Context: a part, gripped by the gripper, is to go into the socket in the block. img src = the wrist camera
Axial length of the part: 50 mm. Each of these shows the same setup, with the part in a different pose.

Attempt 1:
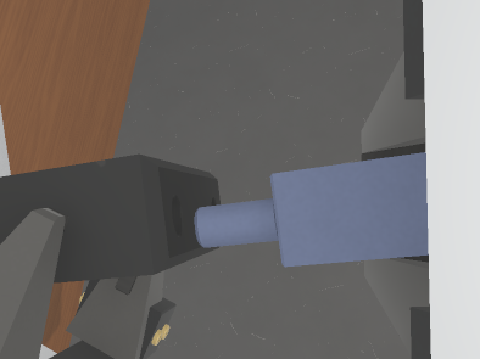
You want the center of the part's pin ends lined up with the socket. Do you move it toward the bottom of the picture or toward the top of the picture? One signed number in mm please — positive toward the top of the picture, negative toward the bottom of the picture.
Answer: 2.5
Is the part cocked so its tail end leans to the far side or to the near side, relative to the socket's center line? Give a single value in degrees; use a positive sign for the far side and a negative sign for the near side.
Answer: 0
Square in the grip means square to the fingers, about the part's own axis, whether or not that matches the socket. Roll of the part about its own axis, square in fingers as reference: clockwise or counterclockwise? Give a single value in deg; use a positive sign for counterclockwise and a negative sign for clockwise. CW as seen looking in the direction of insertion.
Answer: 0
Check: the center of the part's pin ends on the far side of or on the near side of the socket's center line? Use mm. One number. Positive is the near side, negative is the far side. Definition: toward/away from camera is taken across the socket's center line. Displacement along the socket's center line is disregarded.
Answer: 6.9
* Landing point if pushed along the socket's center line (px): (193, 227)

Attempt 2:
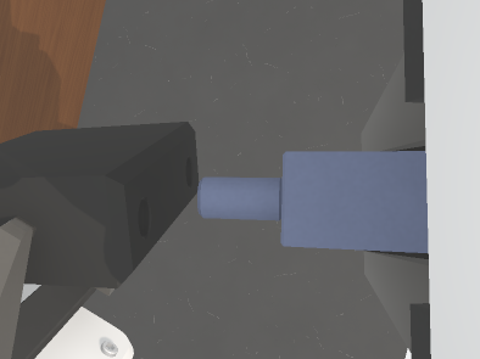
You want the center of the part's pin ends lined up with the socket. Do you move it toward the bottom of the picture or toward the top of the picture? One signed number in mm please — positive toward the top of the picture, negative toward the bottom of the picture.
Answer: 1.5
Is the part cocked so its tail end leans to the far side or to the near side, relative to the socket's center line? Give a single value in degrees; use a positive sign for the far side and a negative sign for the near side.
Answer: 3
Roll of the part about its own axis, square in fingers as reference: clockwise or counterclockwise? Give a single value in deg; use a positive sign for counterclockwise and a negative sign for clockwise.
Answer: 0
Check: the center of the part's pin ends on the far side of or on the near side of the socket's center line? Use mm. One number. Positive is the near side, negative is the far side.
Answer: 6.4
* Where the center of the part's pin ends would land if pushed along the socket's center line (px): (162, 199)

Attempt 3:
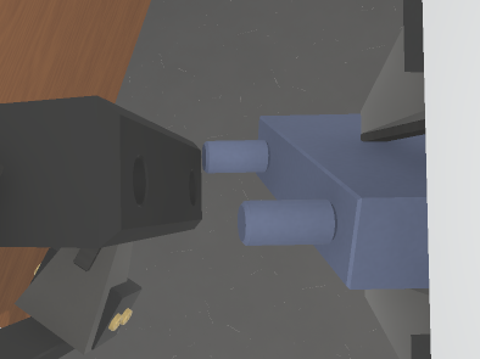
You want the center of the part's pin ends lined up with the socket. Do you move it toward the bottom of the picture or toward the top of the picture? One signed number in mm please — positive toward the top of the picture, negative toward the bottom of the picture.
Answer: 0.2
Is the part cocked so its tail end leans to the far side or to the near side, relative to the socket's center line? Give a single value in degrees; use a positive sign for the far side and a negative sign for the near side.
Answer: 20
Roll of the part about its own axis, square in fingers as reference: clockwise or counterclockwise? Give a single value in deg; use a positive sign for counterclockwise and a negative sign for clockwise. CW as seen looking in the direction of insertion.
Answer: 21
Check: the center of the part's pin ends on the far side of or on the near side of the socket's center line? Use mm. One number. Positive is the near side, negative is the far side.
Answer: -4.2
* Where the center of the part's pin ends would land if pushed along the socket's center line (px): (177, 185)

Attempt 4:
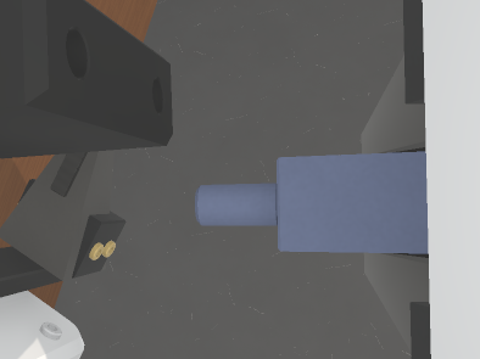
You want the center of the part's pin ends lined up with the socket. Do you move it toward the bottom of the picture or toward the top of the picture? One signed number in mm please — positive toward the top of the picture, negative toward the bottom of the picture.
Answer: 25.2
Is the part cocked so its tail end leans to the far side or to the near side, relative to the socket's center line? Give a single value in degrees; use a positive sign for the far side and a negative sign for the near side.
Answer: 3
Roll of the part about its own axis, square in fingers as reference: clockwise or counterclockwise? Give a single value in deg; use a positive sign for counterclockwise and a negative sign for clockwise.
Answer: 0
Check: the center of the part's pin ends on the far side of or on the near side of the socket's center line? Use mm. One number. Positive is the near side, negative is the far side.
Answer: -16.0
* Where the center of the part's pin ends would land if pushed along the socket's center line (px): (162, 206)

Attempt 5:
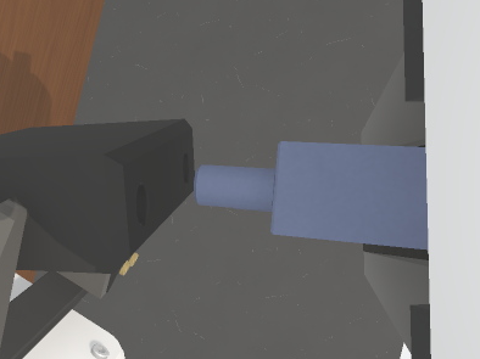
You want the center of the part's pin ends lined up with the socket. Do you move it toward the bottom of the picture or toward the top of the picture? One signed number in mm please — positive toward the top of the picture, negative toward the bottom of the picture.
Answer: 1.4
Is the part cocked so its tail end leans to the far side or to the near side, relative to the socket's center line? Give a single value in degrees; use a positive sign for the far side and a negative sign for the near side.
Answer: -1
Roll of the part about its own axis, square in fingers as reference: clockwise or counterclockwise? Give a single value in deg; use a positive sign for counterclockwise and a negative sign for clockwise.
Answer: -1
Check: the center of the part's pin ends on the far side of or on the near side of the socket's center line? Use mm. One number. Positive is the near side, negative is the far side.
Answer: 2.5
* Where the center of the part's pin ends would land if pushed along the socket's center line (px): (164, 190)
